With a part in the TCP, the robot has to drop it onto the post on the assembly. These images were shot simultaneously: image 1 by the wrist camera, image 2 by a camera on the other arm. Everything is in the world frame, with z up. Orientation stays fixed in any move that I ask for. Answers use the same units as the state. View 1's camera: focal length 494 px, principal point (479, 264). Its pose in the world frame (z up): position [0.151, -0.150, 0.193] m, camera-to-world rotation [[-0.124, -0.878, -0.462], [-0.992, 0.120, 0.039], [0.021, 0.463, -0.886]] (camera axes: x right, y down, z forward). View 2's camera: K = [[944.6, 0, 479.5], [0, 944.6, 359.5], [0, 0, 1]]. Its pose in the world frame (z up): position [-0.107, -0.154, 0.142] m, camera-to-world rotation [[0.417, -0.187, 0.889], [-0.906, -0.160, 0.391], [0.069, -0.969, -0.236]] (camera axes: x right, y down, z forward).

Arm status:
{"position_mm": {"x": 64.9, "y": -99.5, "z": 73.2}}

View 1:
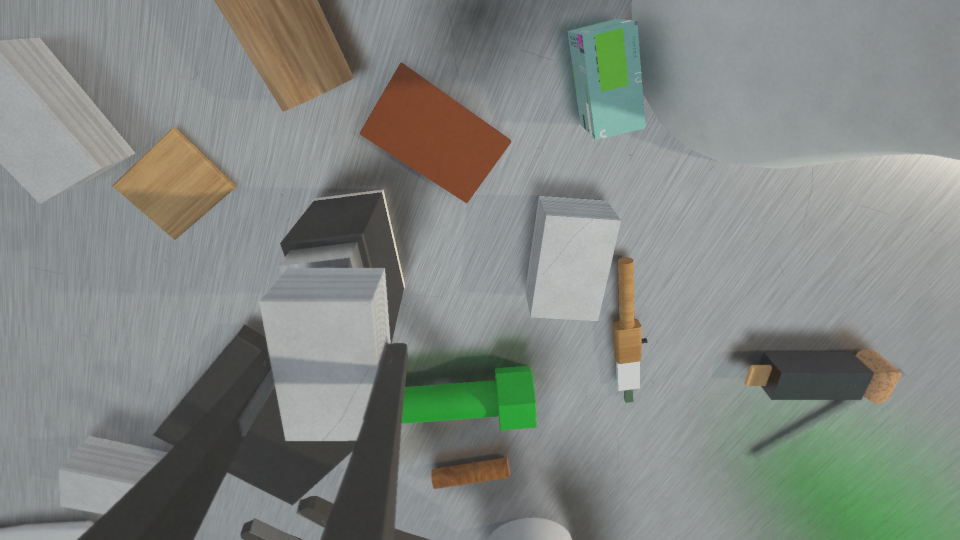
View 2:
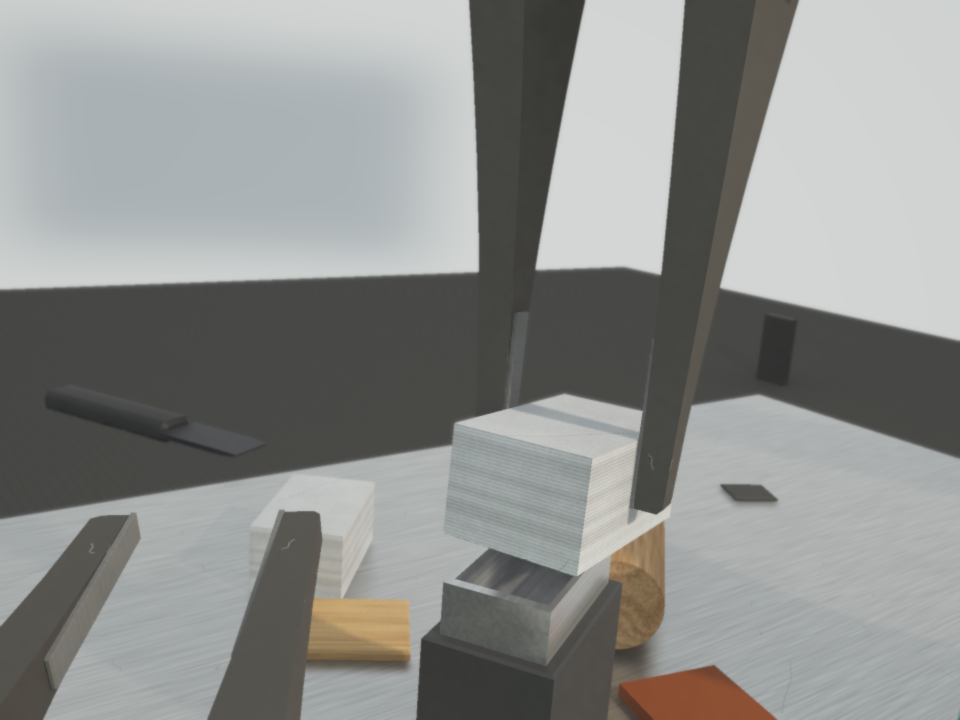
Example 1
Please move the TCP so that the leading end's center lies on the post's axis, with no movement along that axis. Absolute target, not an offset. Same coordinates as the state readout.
{"x": 66.7, "y": -93.2, "z": 73.2}
